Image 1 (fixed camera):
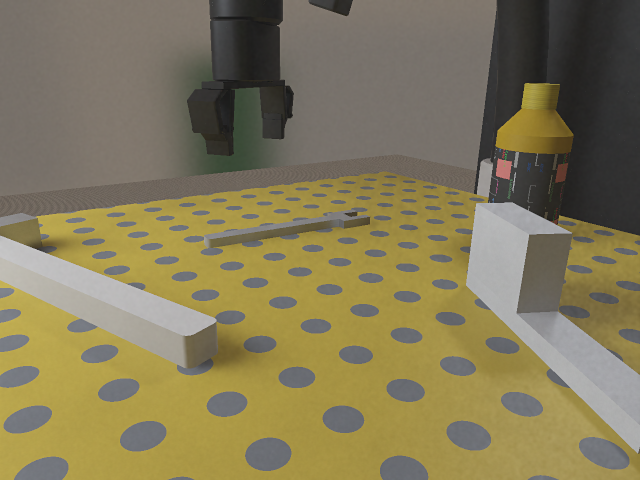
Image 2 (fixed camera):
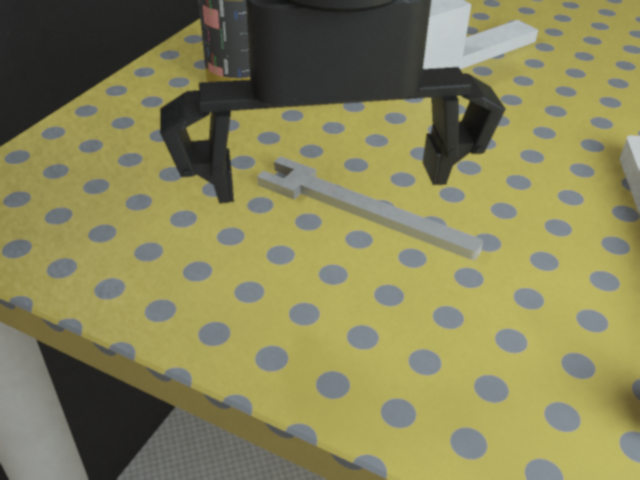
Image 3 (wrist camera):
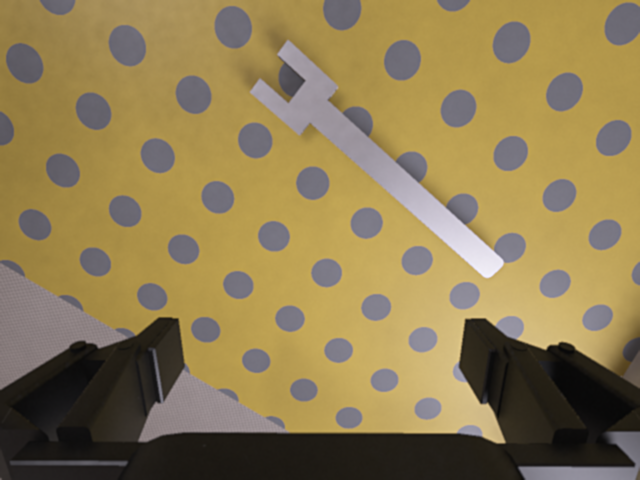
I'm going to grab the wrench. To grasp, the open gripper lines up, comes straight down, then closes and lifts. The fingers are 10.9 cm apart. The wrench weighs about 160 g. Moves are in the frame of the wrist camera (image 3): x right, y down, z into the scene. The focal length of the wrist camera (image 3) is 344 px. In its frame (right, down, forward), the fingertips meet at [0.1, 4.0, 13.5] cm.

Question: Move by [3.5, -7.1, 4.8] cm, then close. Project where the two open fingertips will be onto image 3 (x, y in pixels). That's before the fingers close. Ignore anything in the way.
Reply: [283, 182] and [488, 183]

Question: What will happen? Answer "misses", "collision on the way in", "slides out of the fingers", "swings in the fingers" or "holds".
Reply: holds
